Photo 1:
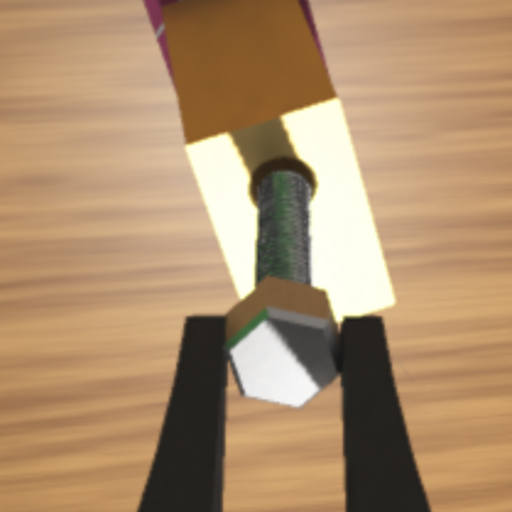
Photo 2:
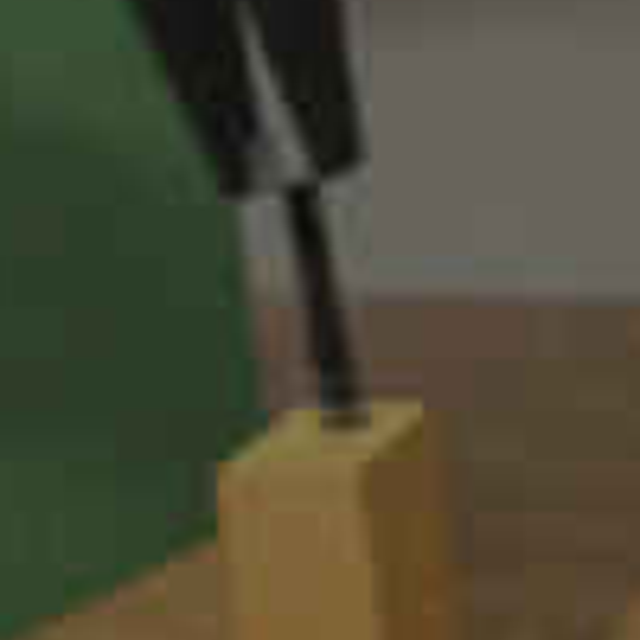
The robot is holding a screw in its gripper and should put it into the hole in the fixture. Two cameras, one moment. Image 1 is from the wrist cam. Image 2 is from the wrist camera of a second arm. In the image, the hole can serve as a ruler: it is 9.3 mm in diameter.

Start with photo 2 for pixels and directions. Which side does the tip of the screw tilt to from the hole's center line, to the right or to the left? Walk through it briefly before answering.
Tip at (341, 410)
30 mm back along its center line: (306, 222)
If it were straight, that would be at (319, 222)
The difference has a component of 13.0 px to the left
At about 6.43 px/mm, that's 13.0 / 6.43 = 2.0 mm
Its rear end leans asin(2.0 / 30) = 4° that way, so its tip points to the right
Answer: Right

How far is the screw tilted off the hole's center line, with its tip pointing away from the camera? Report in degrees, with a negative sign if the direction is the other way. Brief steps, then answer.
If it were straight, the screw would be seen about 76° from end-on
It's seen about 86° from end-on
Its rear end leans 86 - 76 = 10° further from the camera, so its tip points nearer to the camera
Answer: -10
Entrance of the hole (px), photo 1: (282, 187)
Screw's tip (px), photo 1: (284, 194)
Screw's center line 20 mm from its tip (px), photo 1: (284, 260)
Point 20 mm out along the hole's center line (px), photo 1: (305, 262)
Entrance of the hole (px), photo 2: (344, 422)
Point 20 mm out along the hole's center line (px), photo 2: (329, 298)
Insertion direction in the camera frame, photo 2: [0.10, 0.95, 0.30]
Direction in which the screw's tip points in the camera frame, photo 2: [0.18, 0.97, 0.15]
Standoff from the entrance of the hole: 2.0 mm
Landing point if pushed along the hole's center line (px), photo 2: (343, 422)
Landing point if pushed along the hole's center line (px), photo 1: (282, 187)

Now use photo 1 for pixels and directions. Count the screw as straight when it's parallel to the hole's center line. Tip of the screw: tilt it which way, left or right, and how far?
7° to the left

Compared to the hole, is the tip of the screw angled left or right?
Right.
